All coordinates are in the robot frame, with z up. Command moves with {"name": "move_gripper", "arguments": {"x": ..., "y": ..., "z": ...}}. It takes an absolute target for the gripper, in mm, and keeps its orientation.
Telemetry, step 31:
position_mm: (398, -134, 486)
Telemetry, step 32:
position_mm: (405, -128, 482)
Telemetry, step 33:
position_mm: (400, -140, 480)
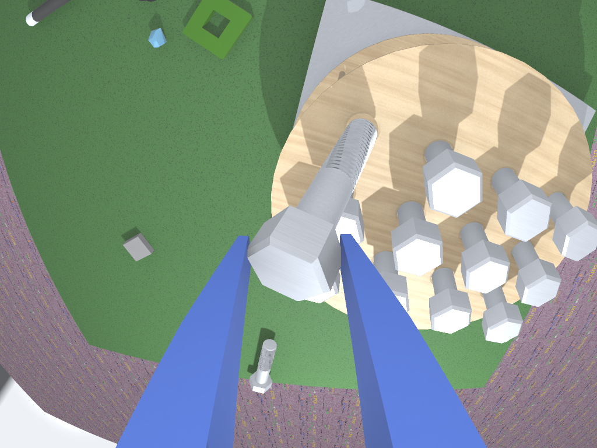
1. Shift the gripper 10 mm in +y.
{"name": "move_gripper", "arguments": {"x": 400, "y": -130, "z": 480}}
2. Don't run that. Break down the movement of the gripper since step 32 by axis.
(-5, -12, -2)
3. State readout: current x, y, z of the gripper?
(400, -140, 480)
